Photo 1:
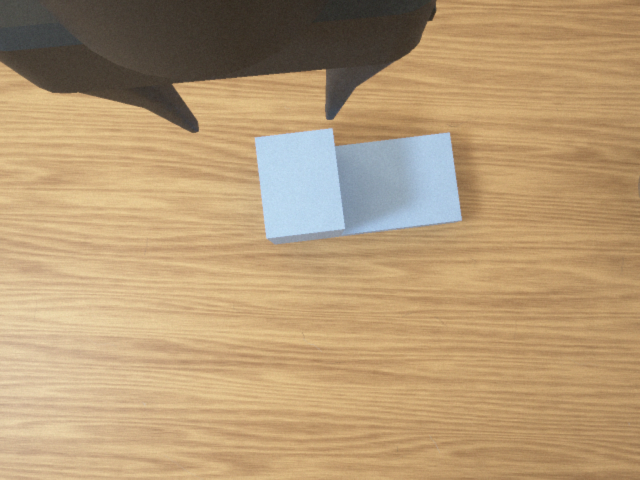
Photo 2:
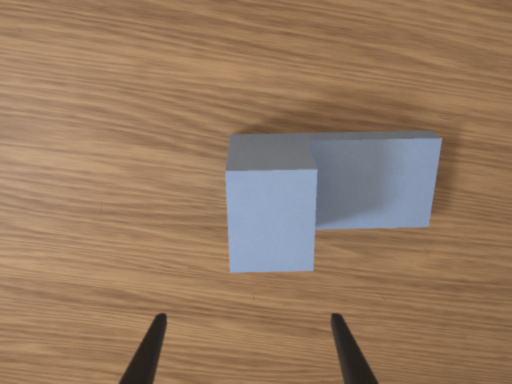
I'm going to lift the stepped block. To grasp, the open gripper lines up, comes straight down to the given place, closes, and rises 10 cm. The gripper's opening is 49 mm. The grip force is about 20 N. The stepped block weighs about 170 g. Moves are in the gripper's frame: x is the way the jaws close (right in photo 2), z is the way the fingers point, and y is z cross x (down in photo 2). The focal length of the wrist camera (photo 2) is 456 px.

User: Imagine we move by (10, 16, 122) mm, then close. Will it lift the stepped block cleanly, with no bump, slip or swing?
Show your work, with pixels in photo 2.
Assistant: Open fingertips: (222, 198) and (310, 198)
Their height above the table: 20 mm
Way in: clear.
The fingers overlap it by 38 mm from their tips.
Width at the pads: 41 mm
Once gripped, the pads press on it head-on.
Weight: about 170 g
Center of mass: (301, 192), 18 mm horizontally from the middle of where it's gripped
The pads can hold that.
Answer: Yes.
